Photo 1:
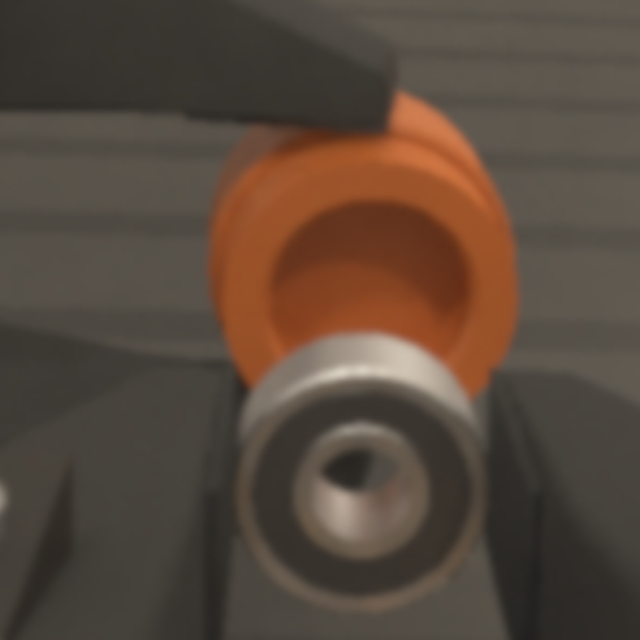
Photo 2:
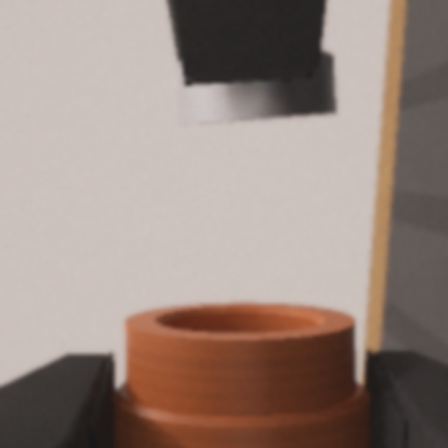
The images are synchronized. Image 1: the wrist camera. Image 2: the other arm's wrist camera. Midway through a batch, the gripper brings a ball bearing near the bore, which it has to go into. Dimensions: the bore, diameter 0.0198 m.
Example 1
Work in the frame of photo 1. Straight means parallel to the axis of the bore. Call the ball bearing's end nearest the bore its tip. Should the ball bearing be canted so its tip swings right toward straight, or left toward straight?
Left

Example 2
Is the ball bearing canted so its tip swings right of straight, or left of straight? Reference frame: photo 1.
Right

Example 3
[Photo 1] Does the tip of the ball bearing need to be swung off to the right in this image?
No.

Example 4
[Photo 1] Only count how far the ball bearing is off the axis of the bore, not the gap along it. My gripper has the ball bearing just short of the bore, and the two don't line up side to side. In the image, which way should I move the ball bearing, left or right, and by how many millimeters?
Right, 4 mm

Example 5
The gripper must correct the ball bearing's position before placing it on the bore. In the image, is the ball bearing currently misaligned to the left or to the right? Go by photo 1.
To the left

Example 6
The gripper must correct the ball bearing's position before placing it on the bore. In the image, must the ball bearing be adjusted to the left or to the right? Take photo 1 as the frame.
To the right

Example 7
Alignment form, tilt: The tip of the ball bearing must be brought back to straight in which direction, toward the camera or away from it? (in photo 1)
The tip must be brought back 4° toward the camera.

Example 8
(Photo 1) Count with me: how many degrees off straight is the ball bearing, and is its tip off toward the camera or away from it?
4 degrees, away from the camera.

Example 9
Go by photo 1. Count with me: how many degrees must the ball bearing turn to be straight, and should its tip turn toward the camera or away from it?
4 degrees, toward the camera.

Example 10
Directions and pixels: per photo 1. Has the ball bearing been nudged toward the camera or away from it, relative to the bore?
Away from it

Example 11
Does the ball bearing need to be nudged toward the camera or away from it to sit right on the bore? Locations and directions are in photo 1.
Toward it
